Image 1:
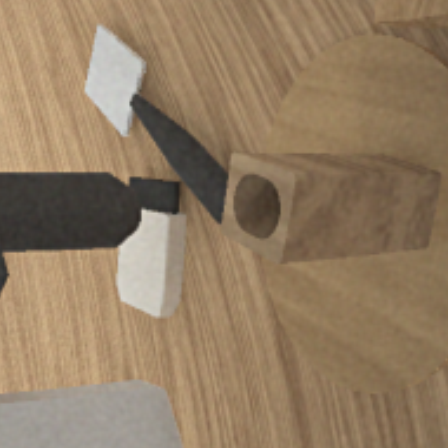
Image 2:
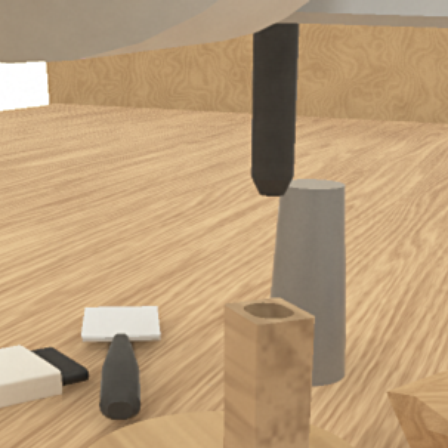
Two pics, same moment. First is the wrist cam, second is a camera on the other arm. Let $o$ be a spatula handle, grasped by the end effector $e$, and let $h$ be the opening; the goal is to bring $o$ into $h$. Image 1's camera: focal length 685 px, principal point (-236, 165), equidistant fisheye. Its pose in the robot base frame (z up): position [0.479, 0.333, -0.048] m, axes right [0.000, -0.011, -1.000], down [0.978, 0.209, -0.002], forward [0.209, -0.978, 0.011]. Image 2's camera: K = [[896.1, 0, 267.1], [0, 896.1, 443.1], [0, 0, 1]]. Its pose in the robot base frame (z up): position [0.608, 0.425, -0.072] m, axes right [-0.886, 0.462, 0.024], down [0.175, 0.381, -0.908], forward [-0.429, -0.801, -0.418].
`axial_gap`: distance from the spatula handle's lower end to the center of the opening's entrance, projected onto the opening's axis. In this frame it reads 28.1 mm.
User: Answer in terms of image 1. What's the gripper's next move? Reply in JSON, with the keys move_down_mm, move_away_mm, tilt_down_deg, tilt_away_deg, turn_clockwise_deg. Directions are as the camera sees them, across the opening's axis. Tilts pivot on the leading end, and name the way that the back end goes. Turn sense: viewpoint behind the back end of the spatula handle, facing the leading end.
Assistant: {"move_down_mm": 0.0, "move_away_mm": 0.2, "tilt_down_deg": 0, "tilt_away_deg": 0, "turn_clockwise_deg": -32}
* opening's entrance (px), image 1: (256, 205)
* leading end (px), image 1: (130, 209)
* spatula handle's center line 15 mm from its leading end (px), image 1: (49, 211)
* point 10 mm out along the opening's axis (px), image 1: (214, 207)
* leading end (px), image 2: (272, 193)
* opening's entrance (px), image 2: (268, 310)
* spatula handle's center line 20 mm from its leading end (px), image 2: (274, 102)
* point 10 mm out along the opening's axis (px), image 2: (269, 270)
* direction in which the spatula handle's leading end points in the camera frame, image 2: [-0.02, 0.91, 0.42]
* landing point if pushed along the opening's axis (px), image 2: (269, 310)
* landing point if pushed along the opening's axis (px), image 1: (256, 205)
